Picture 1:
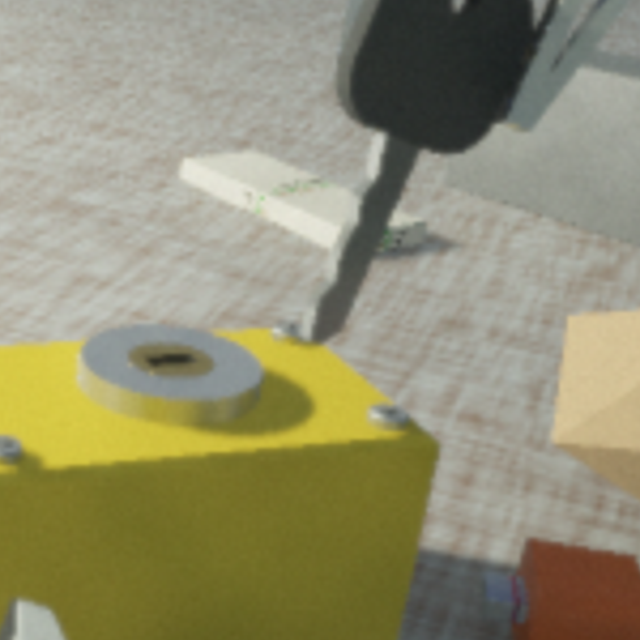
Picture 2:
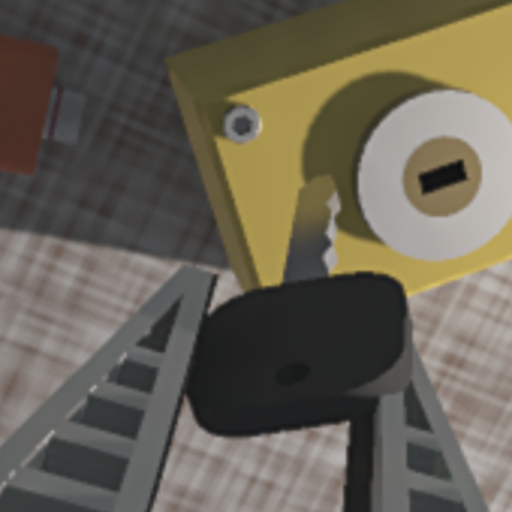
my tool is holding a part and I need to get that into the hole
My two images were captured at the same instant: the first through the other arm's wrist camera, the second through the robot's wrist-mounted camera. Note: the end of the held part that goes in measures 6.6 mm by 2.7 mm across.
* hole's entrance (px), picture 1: [170, 360]
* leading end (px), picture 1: [310, 340]
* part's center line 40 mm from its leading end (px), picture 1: [428, 68]
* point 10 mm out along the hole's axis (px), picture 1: [178, 295]
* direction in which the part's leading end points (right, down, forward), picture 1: [-0.34, 0.91, 0.25]
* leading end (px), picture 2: [325, 184]
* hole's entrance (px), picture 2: [442, 177]
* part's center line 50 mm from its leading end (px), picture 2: [295, 390]
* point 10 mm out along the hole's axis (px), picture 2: [465, 194]
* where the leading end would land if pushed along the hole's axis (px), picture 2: [318, 176]
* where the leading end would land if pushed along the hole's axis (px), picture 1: [305, 370]

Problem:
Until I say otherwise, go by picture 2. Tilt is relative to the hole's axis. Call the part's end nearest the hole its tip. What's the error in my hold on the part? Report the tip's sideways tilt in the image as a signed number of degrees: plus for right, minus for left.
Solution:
17°

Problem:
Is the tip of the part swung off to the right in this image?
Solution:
Yes.

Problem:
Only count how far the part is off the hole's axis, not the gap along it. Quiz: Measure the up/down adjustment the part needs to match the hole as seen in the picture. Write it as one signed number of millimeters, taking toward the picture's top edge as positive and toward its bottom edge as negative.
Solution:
-1 mm

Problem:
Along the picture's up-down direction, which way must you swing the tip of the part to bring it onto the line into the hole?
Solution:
Downward

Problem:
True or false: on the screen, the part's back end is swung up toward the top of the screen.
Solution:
False

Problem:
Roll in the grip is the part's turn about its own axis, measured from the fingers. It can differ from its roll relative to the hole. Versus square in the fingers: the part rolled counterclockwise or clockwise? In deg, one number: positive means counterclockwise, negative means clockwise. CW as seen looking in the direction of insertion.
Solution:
31

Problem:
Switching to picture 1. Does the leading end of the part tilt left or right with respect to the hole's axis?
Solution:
left

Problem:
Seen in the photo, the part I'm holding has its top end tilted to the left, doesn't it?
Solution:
No

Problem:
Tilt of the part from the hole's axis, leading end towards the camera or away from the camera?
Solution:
towards

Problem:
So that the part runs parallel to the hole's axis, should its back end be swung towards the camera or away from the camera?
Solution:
towards
